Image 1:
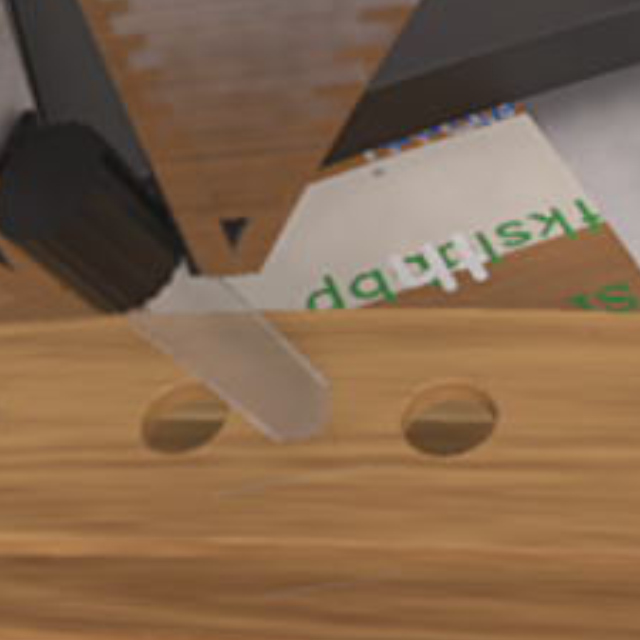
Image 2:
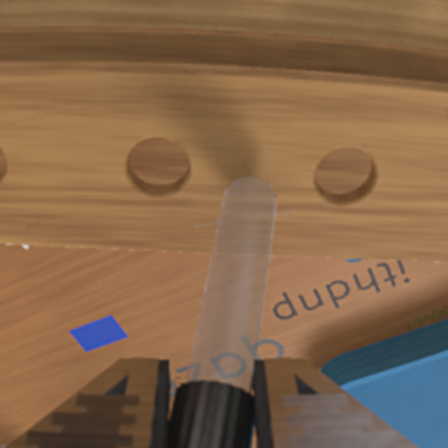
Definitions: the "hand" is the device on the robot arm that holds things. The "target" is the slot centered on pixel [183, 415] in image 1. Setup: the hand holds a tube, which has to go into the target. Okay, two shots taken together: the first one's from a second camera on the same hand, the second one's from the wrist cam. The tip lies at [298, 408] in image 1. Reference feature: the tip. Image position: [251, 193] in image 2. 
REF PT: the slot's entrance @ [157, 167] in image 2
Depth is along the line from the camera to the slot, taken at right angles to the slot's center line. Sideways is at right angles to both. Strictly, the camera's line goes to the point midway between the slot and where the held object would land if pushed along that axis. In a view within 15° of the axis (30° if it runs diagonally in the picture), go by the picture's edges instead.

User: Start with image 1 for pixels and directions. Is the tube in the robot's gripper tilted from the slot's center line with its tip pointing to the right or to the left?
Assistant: right
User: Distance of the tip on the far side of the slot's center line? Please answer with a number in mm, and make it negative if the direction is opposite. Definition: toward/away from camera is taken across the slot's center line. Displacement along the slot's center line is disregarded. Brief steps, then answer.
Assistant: Image 1: tip at [298, 408], slot at [183, 415]
Image 2: tip at [251, 193], slot at [157, 167]
Let g be the gap along the axis, d the offset away from image 1's camera, and s the offset to the right in image 1
s ≈ 11.8 mm
In image 1 it looks -4.5 mm out along the axis: 0.69 g + 0.72 d - 0.04 s = -4.5
In image 2 it looks 1.7 mm out along the axis: 0.47 g - 0.7 d - 0.54 s = 1.7
Solving: g = 3.6 mm, d = -9.1 mm
=> -9.1
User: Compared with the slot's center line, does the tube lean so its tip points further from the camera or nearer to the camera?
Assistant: further
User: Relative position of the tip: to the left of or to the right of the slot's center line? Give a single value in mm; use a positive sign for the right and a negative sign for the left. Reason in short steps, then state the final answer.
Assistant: Tip at [298, 408], slot at [183, 415]
Gap along the axis ≈ 3.6 mm
Pushed straight in, it lands at [305, 429]
Its miss has a component of 108.1 px to the right
Scale that way ≈ 9.2 px/mm
Offset = 108.1 / 9.2 = 11.8 mm
=> 11.8
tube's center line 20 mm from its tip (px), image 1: [210, 329]
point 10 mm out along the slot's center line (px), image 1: [156, 355]
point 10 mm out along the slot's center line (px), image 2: [152, 199]
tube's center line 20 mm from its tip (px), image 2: [233, 302]
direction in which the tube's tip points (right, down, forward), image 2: [0.16, -0.76, 0.63]
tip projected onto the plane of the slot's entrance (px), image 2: [250, 182]
